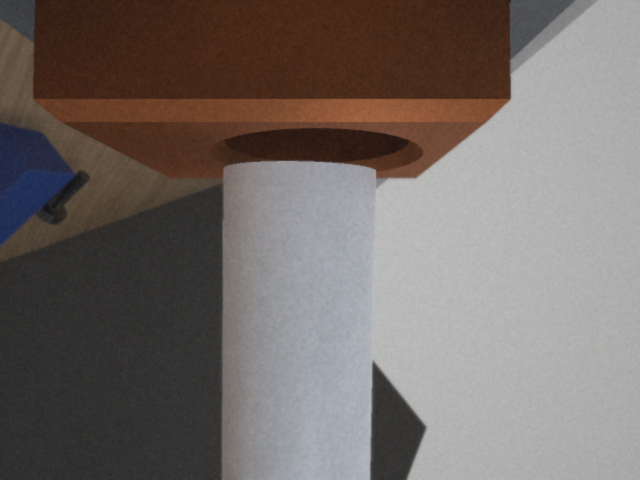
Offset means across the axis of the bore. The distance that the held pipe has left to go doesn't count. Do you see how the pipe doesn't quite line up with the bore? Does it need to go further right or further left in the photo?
It needs to go further right.

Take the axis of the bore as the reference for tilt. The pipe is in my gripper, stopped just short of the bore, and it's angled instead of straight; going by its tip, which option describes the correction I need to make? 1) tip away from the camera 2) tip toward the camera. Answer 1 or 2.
1

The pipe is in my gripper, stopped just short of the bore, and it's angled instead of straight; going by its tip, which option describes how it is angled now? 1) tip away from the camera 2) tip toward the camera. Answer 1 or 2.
2

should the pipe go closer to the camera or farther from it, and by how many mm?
closer to the camera, 3.9 mm

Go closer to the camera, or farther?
Closer.
